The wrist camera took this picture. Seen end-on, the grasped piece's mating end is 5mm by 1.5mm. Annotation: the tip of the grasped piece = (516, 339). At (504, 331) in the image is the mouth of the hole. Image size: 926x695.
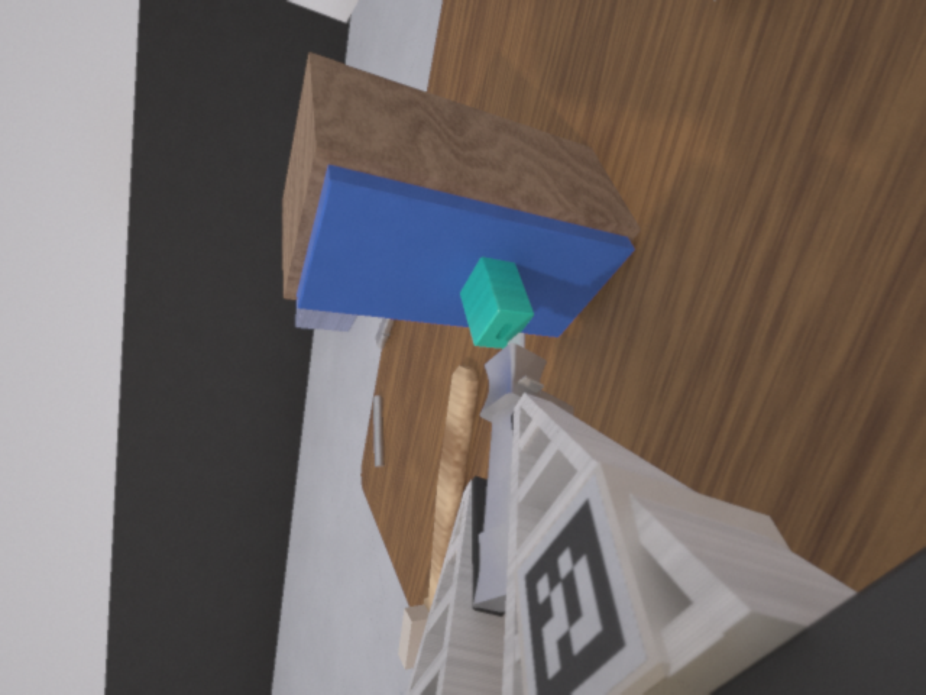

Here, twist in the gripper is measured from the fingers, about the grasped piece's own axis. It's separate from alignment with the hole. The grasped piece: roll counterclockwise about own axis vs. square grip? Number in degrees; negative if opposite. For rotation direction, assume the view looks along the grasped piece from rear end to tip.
-12
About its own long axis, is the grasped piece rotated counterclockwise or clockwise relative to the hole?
clockwise
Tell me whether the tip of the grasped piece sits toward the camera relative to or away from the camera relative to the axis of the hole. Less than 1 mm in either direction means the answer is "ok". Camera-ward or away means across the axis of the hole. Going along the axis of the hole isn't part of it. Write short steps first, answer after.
Tip at (516, 339), hole at (504, 331)
Gap along the axis ≈ 4.0 mm
Pushed straight in, it lands at (511, 324)
Its miss has a component of 4.2 px toward the camera
Scale that way ≈ 2.63 px/mm
Offset = 4.2 / 2.63 = 1.6 mm
So: toward
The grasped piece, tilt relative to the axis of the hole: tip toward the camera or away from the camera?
away
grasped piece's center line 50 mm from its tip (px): (504, 588)
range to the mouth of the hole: 10.9 cm
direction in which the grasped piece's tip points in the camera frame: [0.10, -0.75, 0.66]
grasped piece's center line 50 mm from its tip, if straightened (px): (601, 591)
